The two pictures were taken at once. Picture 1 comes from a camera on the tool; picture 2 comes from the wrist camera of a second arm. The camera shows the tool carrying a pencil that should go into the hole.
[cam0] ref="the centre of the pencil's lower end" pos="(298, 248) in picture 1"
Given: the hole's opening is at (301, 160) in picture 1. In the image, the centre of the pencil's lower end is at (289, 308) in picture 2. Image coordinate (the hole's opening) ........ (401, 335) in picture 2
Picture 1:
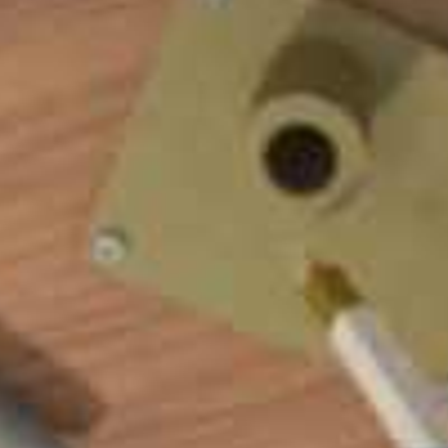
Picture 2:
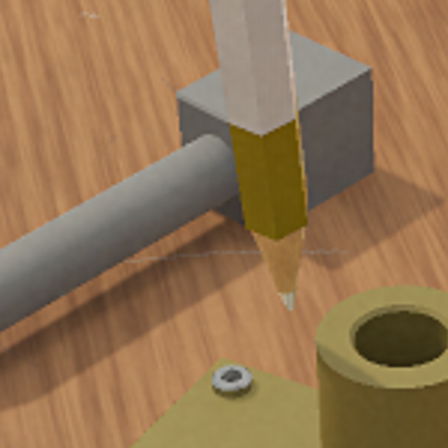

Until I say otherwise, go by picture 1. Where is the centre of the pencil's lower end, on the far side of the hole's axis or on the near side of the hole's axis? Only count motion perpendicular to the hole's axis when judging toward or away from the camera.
Far side
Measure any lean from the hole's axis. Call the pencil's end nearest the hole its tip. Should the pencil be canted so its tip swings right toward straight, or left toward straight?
Right
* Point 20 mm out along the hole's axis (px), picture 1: (289, 205)
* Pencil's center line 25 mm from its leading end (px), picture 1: (342, 311)
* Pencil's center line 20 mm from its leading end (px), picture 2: (273, 187)
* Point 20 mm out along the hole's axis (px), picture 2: (400, 175)
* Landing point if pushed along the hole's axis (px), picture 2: (291, 329)
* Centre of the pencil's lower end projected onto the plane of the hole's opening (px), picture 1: (300, 241)
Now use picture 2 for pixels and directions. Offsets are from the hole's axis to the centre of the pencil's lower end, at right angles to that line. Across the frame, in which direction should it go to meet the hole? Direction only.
right
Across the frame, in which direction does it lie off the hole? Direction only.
left
